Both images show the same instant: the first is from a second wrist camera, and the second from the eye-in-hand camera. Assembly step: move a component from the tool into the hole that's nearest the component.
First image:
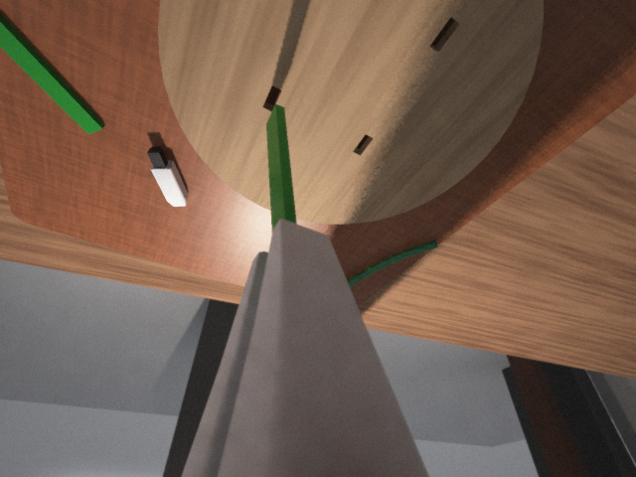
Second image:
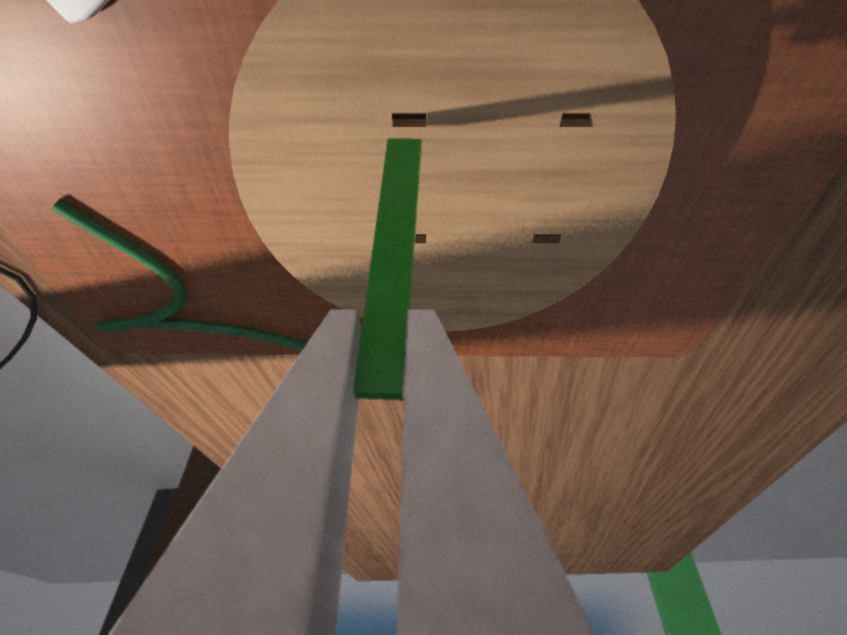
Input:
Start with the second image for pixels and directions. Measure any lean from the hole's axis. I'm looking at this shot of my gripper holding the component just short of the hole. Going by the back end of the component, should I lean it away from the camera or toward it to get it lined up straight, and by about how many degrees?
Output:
Toward the camera, 10°
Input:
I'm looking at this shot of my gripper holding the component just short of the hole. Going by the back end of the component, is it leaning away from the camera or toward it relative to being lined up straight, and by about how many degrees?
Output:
Away from the camera, 10°
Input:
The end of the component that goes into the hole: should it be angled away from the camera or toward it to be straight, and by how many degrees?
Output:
Away from the camera, 10°
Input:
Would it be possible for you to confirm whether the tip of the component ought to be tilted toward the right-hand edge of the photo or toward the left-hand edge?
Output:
It ought to be tilted toward the left-hand edge.
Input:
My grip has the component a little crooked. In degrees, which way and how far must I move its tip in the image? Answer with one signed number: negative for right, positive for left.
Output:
2°
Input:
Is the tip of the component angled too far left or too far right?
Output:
Too far right
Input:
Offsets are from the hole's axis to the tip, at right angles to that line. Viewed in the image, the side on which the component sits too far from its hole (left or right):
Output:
Left
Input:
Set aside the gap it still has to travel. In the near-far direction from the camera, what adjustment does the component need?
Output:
Move it nearer the camera.
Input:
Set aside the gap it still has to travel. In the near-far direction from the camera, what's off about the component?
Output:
It's too far from the camera.
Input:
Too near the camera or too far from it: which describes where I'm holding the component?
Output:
Too far from it.
